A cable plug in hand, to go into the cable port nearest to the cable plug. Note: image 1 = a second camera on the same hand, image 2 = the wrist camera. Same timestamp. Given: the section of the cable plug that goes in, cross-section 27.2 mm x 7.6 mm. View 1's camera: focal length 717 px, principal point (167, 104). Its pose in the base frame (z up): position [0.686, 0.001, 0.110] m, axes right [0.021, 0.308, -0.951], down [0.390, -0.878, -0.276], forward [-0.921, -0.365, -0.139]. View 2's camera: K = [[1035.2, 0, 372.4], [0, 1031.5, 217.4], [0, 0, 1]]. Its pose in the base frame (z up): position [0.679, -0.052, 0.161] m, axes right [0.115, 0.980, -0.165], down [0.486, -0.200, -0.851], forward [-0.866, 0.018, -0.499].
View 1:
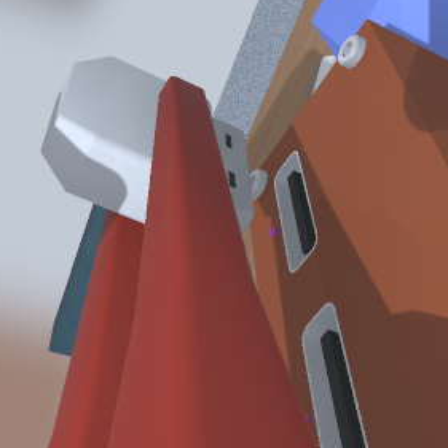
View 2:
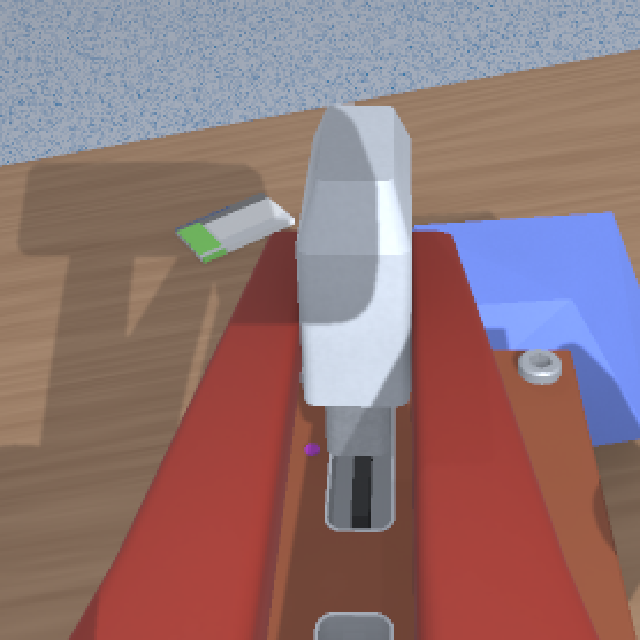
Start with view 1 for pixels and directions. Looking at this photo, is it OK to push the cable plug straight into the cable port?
Yes. It's lined up and straight, so push it straight in.

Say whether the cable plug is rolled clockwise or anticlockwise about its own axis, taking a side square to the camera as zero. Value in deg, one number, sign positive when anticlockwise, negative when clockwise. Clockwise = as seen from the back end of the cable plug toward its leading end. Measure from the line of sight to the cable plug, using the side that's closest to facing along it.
-32
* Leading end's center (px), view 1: (239, 183)
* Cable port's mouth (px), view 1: (293, 207)
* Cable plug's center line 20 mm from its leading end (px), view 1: (140, 140)
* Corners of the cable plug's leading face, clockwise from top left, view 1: (244, 127), (256, 216), (232, 248), (225, 156)
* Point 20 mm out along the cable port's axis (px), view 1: (198, 166)
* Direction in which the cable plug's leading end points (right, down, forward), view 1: [0.89, 0.40, 0.21]
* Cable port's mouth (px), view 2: (362, 451)
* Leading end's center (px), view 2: (361, 384)
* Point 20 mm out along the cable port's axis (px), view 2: (360, 334)
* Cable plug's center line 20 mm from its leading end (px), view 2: (359, 256)
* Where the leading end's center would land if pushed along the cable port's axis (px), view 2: (362, 451)
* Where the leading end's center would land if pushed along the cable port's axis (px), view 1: (294, 207)

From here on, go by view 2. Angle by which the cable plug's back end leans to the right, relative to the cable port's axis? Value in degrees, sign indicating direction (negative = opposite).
0
